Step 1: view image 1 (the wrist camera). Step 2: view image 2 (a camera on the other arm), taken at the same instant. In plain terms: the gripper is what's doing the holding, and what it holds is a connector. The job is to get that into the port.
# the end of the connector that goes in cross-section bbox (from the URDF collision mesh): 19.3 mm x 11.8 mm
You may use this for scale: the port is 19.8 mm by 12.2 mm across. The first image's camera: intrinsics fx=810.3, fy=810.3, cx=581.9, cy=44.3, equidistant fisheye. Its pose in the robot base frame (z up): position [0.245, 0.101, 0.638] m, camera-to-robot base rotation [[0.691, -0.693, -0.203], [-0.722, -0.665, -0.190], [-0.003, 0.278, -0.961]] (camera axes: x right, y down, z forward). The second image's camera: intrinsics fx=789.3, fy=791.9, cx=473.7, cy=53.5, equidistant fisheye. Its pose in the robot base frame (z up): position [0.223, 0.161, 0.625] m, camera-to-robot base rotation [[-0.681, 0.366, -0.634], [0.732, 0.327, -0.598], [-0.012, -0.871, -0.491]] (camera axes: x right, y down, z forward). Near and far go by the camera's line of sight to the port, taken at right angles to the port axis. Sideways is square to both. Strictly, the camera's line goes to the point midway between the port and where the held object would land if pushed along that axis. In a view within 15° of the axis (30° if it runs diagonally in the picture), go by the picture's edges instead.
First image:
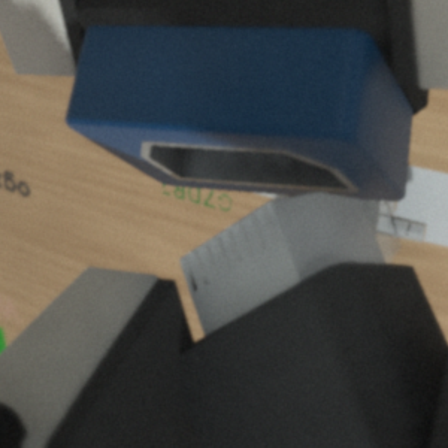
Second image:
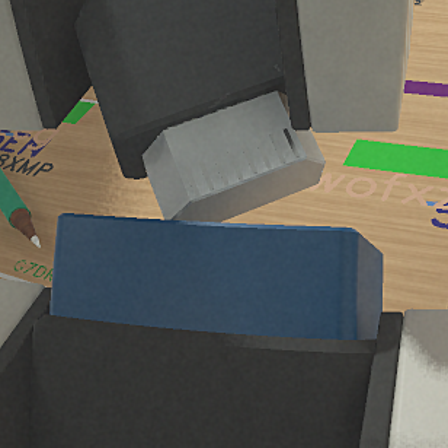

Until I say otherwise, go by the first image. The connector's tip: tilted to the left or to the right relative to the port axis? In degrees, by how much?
left, 25.4°
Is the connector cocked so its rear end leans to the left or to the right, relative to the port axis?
right
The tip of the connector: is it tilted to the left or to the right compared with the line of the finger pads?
left
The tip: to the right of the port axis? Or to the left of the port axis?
right
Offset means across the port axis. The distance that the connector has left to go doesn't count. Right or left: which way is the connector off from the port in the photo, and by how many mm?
Right, 2.9 mm
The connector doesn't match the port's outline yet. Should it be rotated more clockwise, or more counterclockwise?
It should be rotated more clockwise.
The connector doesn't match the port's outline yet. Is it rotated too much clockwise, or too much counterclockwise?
It's rotated too much counterclockwise.
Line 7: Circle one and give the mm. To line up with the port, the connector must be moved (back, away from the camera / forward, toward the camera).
Forward, toward the camera, 6.0 mm
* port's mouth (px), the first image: [239, 167]
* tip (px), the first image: [259, 233]
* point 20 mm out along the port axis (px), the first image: [215, 371]
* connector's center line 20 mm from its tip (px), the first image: [330, 415]
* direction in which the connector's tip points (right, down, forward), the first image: [-0.45, -0.81, 0.37]
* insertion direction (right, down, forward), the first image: [0.02, -0.91, 0.41]
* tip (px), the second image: [248, 197]
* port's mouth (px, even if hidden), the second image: [229, 236]
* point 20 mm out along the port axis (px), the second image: [244, 52]
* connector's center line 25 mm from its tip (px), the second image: [174, 15]
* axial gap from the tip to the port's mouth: 5.3 mm
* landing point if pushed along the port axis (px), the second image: [246, 243]
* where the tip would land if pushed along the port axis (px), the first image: [265, 185]
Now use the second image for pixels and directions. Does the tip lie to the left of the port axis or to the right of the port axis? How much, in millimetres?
right, 1.8 mm
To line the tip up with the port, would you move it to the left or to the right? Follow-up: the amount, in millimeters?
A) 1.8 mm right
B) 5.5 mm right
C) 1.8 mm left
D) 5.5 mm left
C
